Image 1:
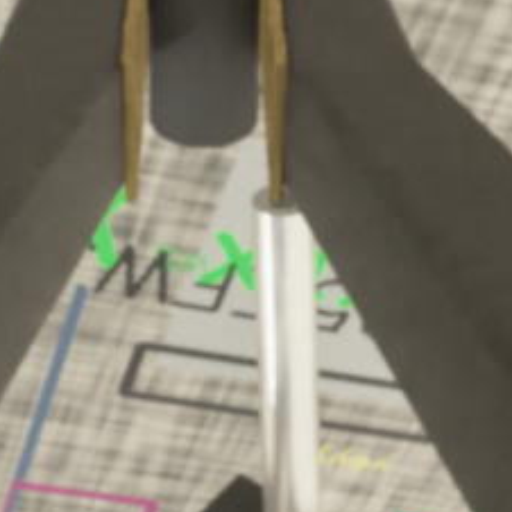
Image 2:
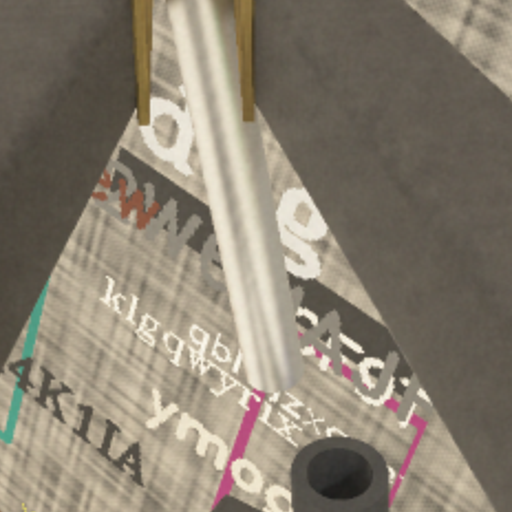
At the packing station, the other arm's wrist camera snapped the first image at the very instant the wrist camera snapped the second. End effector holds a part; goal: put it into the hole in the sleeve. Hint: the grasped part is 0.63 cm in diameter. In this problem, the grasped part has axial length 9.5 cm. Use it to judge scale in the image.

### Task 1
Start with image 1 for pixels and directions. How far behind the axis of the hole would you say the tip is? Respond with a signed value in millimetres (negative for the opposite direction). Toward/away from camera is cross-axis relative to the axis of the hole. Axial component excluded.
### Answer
0.8
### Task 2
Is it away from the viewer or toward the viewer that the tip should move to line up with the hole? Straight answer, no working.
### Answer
Toward
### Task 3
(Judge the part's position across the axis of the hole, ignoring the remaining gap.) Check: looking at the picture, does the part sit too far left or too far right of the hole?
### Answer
Too far right
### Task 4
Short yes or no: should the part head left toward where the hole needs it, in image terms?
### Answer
Yes
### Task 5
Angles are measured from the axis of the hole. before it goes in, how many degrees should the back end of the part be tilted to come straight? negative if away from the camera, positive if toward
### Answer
-6.5°
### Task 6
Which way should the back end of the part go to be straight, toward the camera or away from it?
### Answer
Away from the camera, by 6.5°.
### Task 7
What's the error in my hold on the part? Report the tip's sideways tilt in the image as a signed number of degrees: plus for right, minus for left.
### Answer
-3.0°
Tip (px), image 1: (282, 199)
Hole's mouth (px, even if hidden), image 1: (203, 116)
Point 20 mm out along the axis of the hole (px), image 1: (203, 276)
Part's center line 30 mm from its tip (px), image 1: (290, 437)
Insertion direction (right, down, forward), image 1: [0.00, -0.86, -0.52]
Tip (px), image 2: (274, 369)
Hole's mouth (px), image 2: (339, 473)
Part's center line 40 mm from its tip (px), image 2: (214, 67)
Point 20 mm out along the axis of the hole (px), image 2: (335, 329)
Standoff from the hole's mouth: 10.4 mm
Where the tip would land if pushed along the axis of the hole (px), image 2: (278, 441)
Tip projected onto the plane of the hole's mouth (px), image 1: (285, 113)
